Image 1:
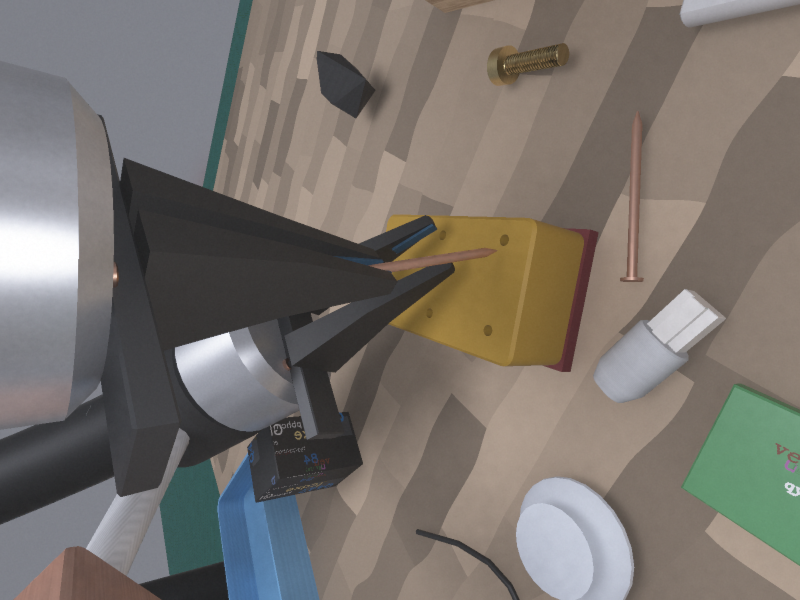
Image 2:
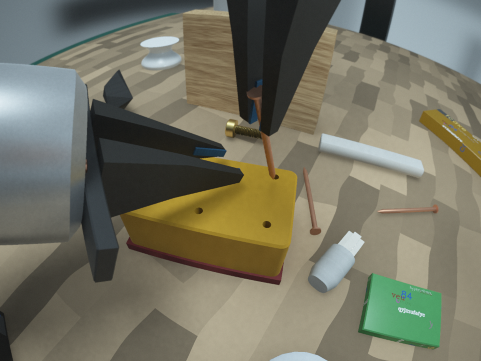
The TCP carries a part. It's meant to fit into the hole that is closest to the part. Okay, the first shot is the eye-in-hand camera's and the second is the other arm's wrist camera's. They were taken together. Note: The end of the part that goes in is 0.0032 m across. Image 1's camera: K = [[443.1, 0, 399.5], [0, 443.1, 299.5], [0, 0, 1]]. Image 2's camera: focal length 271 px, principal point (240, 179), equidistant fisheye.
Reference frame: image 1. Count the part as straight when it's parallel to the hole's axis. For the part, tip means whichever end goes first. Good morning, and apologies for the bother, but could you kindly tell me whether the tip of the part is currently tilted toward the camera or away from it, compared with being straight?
Toward
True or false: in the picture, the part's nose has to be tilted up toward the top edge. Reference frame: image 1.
False
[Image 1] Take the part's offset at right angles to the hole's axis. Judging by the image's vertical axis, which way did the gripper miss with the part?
Down
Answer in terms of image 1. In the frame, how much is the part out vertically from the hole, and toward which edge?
4.0 mm, toward the bottom edge
